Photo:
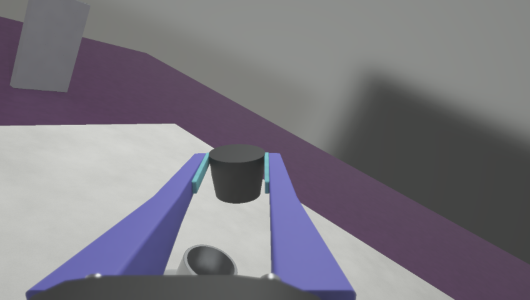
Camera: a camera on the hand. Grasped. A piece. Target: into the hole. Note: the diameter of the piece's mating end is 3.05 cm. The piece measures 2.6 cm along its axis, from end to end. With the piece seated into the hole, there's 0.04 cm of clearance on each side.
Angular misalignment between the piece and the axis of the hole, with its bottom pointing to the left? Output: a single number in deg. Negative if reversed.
-24
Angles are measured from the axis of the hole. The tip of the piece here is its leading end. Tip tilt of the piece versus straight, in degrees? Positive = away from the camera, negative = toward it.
+5°
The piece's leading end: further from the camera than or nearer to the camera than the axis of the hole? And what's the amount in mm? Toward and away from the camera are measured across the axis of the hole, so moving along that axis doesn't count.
5.7 mm further
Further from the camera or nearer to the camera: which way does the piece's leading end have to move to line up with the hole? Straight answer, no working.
nearer
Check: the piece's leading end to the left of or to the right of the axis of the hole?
left
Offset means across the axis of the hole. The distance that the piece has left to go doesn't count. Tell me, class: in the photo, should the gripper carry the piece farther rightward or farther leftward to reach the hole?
It should carry it farther rightward.
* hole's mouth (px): x=211, y=263
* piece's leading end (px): x=238, y=193
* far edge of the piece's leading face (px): x=242, y=183
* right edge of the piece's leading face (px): x=260, y=194
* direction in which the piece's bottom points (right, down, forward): [0.00, 0.95, 0.32]
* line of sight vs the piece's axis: 64 deg
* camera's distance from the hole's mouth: 22.0 cm
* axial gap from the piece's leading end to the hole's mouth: 47.6 mm
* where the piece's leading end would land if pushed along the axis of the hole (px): x=209, y=255
